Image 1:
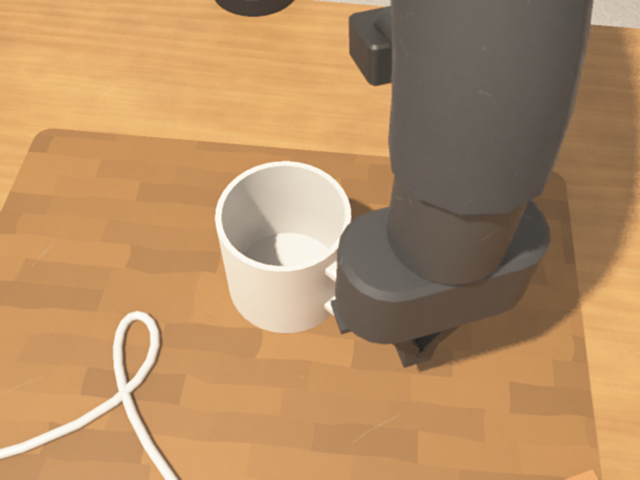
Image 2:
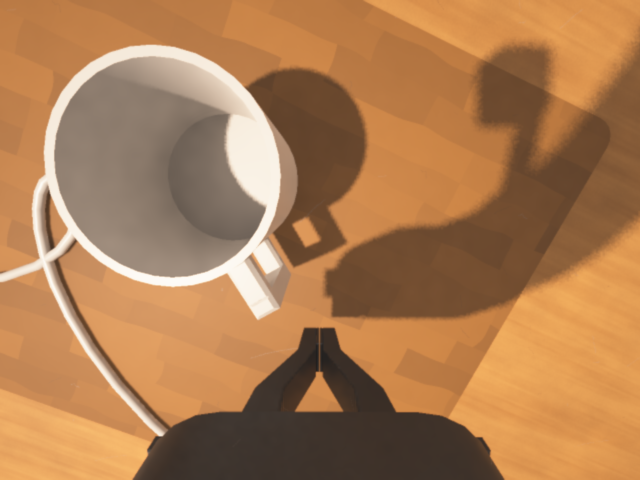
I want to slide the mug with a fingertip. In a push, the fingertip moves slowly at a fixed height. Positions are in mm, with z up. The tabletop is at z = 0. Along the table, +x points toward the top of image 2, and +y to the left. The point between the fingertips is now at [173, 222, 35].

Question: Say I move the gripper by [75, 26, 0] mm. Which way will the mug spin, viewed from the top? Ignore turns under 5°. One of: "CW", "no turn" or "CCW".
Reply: CCW
